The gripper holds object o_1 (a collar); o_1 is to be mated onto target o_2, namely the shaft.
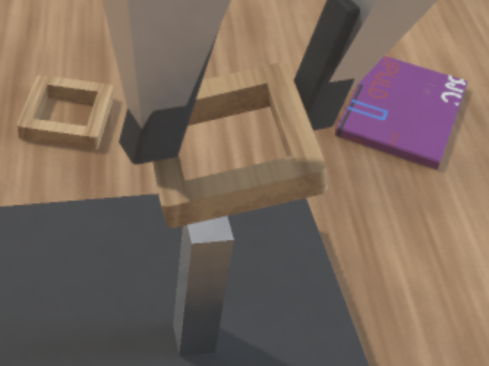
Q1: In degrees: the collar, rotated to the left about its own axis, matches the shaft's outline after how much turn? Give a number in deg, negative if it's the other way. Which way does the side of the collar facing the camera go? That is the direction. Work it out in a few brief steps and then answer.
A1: Across its leading end, its midline runs from (156, 170) to (307, 135)
Matched to the shaft, that would run from (156, 171) to (307, 135)
So it's rolled about 1° to the left
Answer: -1

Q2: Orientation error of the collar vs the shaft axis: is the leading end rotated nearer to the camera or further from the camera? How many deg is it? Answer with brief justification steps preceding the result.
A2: Leading end at (231, 153)
10 mm back along its center line: (225, 117)
If it were straight, that would be at (237, 114)
The difference has a component of 3.2 px nearer to the camera
At about 3.58 px/mm, that's 3.2 / 3.58 = 0.9 mm
Its tail end leans asin(0.9 / 10) = 5° that way, so its leading end points further from the camera
Answer: Further, 5 deg

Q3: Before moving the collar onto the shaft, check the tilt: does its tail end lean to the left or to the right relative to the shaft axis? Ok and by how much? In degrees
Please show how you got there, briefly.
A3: Leading end at (231, 153)
10 mm back along its center line: (225, 117)
If it were straight, that would be at (237, 114)
The difference has a component of 11.5 px to the left
At about 5.43 px/mm, that's 11.5 / 5.43 = 2.1 mm
Its tail end leans asin(2.1 / 10) = 12° that way, so its leading end points to the right
Answer: Left, 12 deg

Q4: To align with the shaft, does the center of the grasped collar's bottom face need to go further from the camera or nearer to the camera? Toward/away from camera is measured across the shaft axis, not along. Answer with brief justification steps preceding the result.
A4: Leading end at (231, 153), shaft at (208, 225)
Gap along the axis ≈ 33.7 mm
Pushed straight on, it lands at (215, 261)
Its miss has a component of 34.8 px nearer to the camera
Scale that way ≈ 3.41 px/mm
Offset = 34.8 / 3.41 = 10.2 mm
Answer: Further

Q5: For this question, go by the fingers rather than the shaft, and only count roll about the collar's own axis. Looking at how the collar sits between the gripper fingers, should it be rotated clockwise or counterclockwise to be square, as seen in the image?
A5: Counterclockwise

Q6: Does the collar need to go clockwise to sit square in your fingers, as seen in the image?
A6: No

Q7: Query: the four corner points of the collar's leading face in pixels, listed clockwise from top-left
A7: (146, 117), (288, 84), (329, 193), (167, 230)

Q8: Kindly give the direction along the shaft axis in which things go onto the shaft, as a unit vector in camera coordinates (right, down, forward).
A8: [-0.03, 0.72, 0.70]

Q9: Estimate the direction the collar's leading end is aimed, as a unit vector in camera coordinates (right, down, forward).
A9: [0.19, 0.67, 0.72]

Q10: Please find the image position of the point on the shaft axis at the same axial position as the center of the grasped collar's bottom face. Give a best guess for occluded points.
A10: (222, 116)
